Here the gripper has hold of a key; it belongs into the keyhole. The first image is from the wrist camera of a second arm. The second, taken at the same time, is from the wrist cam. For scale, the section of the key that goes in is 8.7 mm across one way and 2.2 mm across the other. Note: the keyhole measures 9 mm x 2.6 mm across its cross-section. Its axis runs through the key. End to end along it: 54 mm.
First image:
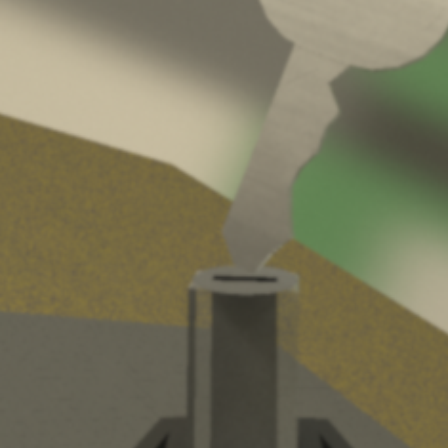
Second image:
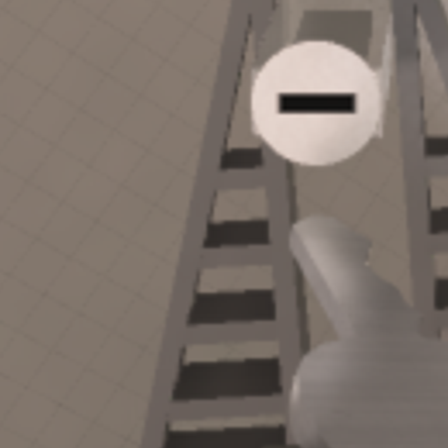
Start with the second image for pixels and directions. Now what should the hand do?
Tilt the key's tail end 20 degrees to the left and 7 degrees further from the camera, pivoting on its tip. Roll it 14 degrees anticlockwise, as seen from its tail end. Shift the key 3.7 mm to the left and 11.7 mm nearer to the camera. Then guide it straight in.
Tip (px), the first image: x=245, y=268
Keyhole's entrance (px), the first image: x=245, y=279
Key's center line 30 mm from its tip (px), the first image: x=333, y=42
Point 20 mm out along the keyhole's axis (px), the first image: x=246, y=133
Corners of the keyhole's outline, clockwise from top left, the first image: x=213, y=275, x=277, y=277, x=277, y=282, x=211, y=280
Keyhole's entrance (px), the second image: x=316, y=103
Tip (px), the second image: x=321, y=225
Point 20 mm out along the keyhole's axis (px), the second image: x=294, y=184
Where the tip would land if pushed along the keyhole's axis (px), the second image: x=325, y=206
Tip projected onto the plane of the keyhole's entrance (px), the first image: x=245, y=306
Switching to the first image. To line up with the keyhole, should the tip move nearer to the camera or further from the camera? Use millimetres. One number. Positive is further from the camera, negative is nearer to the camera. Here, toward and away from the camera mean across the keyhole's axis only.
12.3
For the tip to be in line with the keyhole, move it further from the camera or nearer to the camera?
Further
